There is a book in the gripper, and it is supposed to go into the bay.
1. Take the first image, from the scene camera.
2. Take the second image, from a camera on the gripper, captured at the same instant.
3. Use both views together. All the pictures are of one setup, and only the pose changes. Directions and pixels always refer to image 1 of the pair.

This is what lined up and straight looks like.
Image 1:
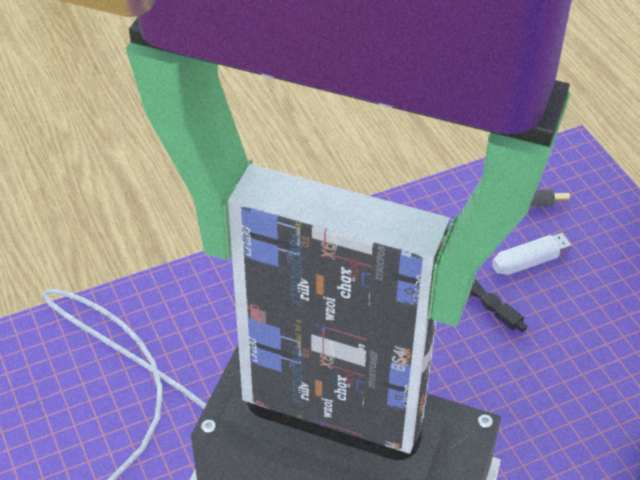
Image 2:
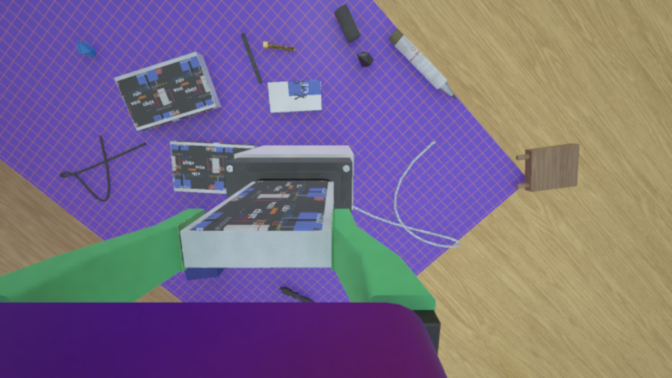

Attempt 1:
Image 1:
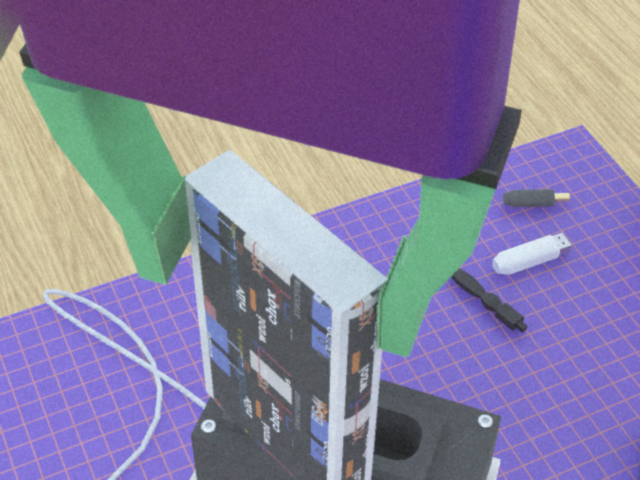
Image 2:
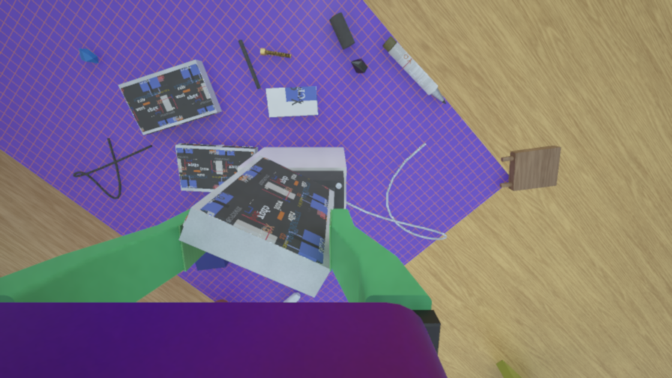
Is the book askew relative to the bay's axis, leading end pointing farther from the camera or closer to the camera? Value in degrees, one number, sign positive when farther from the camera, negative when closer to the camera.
1

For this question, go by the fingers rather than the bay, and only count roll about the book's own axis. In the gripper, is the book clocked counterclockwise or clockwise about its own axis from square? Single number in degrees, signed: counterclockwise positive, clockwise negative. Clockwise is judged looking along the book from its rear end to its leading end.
-27

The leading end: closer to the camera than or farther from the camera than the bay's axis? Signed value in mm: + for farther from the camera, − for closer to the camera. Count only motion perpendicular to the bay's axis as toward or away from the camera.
-28
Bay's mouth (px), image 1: (333, 416)
